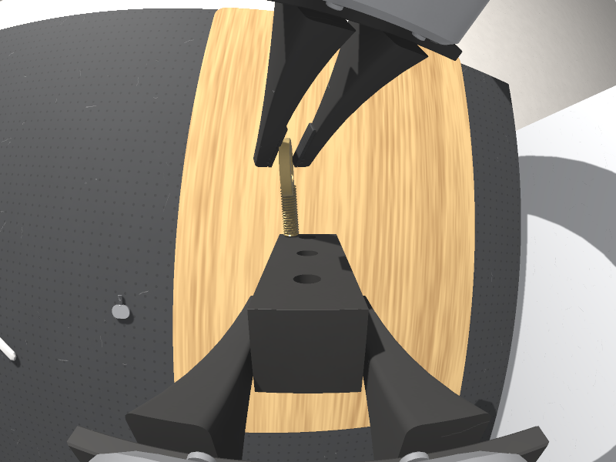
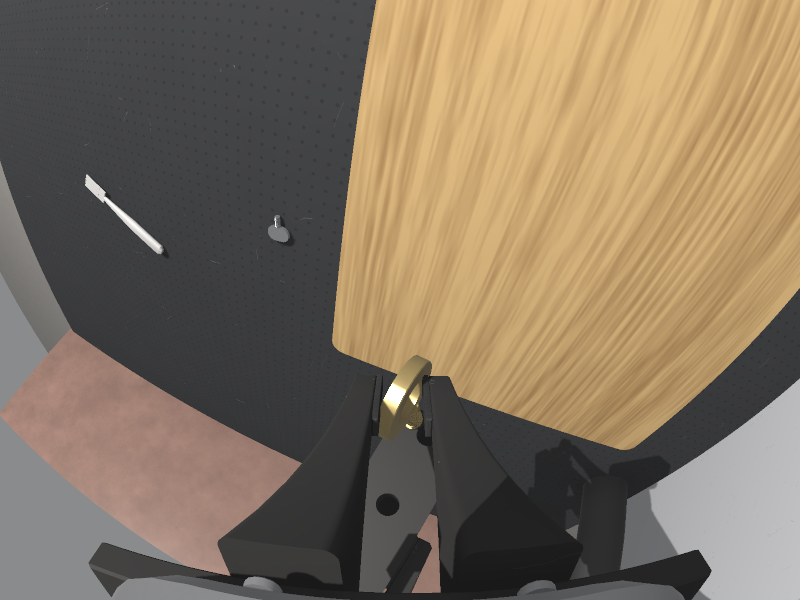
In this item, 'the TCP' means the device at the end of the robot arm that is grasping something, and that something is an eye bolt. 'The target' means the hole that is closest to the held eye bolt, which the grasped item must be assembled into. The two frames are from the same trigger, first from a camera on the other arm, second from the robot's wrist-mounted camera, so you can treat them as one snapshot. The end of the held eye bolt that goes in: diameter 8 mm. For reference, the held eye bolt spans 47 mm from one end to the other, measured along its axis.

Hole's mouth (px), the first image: (307, 237)
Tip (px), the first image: (291, 234)
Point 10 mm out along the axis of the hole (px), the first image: (307, 217)
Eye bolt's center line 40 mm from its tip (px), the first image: (286, 153)
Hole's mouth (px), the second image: (427, 435)
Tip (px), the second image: (412, 419)
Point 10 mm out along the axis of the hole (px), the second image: (429, 428)
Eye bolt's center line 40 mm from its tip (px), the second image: (402, 393)
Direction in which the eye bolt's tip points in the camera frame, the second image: [0.10, 0.46, 0.88]
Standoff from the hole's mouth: 1 mm
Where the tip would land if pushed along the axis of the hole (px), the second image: (412, 420)
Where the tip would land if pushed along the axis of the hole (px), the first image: (291, 236)
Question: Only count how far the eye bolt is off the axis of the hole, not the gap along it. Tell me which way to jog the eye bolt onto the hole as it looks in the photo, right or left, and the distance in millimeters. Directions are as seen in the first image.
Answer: Right, 8 millimeters
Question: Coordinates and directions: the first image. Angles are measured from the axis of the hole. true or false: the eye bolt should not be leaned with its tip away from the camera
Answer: true
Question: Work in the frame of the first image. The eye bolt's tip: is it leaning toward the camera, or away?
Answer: away
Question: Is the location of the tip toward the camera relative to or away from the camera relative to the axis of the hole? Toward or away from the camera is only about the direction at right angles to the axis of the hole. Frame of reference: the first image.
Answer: Away
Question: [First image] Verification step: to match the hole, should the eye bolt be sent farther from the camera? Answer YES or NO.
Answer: NO
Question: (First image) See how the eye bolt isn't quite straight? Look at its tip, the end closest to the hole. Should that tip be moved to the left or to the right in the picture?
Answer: Left
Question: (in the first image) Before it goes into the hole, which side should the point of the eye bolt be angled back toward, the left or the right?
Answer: It should be angled back toward the left.
